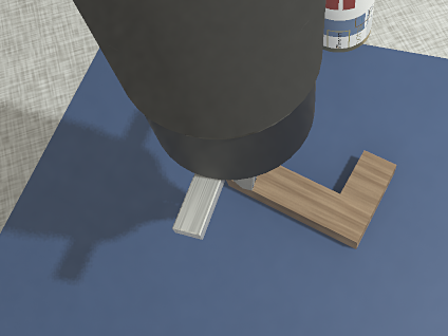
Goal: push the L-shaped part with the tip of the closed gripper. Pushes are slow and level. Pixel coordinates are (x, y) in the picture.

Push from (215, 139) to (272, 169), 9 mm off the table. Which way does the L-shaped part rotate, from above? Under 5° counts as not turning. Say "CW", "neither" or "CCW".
neither
